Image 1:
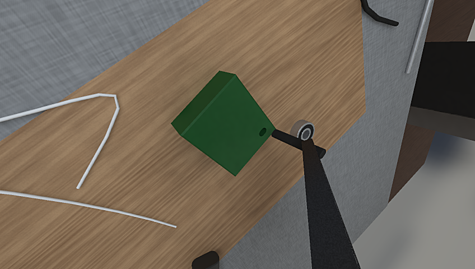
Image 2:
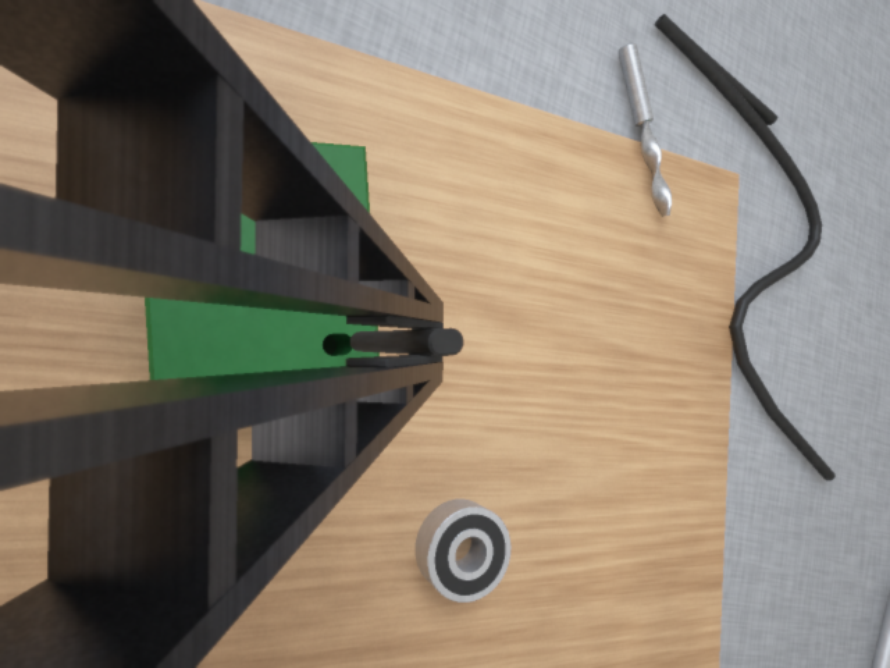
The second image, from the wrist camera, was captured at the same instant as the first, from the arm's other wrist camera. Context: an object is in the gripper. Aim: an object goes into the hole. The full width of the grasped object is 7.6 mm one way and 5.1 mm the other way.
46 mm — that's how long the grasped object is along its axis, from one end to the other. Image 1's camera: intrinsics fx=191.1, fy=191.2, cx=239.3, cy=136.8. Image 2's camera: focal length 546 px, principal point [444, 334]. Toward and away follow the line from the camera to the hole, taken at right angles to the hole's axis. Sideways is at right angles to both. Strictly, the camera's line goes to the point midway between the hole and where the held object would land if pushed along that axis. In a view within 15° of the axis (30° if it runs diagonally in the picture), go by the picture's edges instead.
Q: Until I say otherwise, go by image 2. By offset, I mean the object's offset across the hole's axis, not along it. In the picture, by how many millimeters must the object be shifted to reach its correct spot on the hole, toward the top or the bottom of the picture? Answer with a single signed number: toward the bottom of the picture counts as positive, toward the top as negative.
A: +0.6 mm
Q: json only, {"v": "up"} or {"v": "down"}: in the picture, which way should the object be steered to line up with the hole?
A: {"v": "down"}
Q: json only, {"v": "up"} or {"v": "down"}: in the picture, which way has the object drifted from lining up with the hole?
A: {"v": "up"}
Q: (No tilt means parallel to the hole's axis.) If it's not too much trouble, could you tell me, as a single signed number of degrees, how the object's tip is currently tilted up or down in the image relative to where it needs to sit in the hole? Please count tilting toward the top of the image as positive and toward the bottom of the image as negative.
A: +2°
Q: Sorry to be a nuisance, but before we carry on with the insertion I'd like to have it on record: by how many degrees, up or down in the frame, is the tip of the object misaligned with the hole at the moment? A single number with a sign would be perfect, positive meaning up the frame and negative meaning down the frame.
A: +2°
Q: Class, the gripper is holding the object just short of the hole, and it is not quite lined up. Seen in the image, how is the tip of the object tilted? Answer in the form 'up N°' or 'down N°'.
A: up 2°
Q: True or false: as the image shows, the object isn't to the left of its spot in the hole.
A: True
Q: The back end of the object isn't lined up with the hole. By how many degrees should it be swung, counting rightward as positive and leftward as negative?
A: -4°
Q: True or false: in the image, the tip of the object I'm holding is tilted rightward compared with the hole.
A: False
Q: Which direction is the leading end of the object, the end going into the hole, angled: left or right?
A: left
